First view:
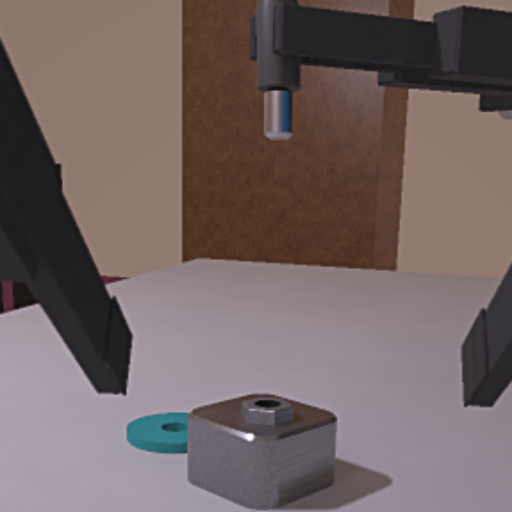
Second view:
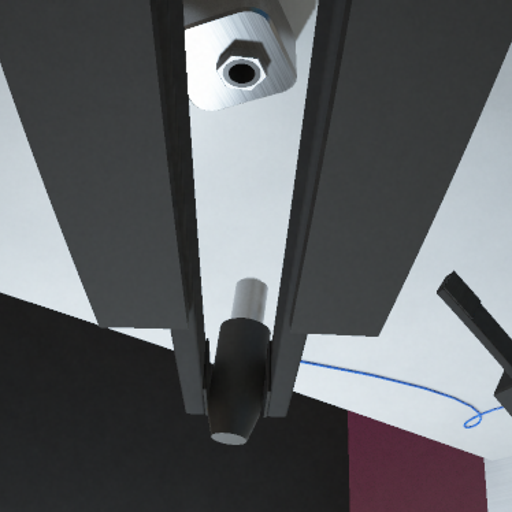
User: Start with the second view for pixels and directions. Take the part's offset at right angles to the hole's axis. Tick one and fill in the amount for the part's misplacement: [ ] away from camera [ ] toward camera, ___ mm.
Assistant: Away from camera, 1.0 mm
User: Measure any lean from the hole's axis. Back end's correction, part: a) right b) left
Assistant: a
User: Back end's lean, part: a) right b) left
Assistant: b
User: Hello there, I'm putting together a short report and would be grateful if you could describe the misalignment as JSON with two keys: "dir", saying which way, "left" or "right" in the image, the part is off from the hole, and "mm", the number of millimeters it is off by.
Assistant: {"dir": "right", "mm": 5.1}
